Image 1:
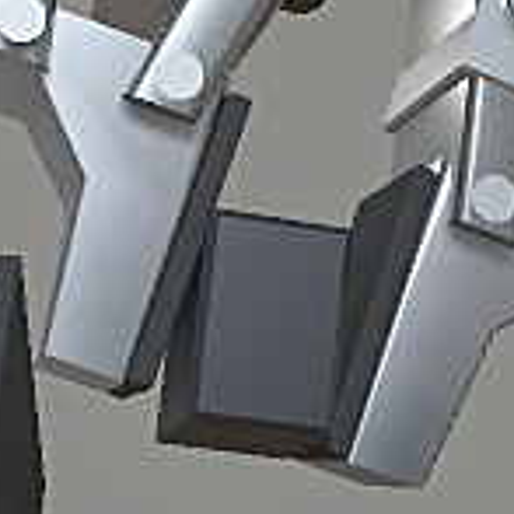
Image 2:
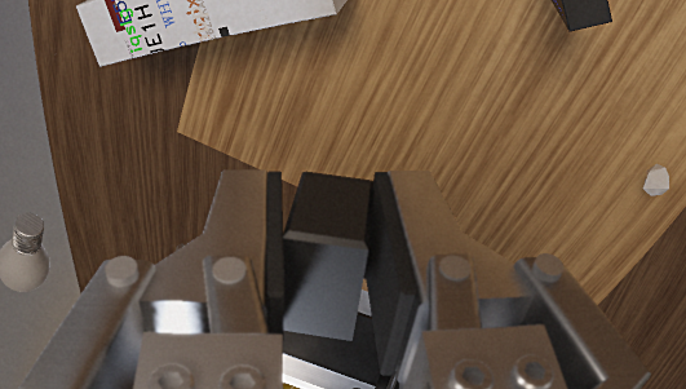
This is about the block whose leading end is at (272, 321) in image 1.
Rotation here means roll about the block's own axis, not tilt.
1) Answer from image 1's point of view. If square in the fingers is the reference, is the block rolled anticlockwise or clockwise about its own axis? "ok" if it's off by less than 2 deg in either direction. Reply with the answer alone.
Anticlockwise
